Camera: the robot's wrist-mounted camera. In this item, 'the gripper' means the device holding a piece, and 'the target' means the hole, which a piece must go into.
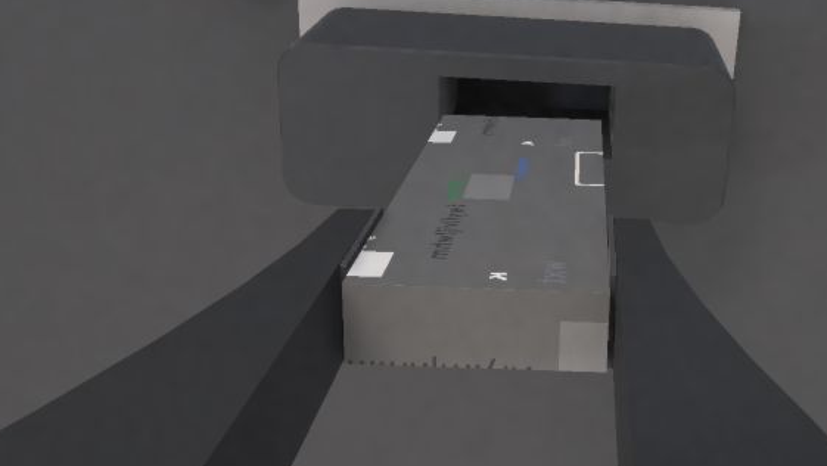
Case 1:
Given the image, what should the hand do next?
Swing the piece's back end 5° farther from the camera, pivoting on its tip. Then push it straight in.
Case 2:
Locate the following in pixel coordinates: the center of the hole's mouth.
(526, 118)
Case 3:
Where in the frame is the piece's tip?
(522, 142)
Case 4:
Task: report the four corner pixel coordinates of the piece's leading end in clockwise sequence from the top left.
(444, 114), (601, 120), (599, 169), (444, 164)
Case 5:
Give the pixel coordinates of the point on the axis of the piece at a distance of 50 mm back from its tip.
(501, 226)
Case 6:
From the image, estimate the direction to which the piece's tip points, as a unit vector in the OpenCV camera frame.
[0.00, -0.28, 0.96]
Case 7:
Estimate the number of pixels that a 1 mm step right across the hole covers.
4.9
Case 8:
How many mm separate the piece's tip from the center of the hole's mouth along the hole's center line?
12.8 mm
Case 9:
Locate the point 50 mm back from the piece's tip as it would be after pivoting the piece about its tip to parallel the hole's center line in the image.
(501, 254)
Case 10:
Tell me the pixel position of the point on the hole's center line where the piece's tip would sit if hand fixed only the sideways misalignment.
(522, 138)
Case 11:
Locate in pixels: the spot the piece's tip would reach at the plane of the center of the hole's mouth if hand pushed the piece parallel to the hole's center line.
(526, 121)
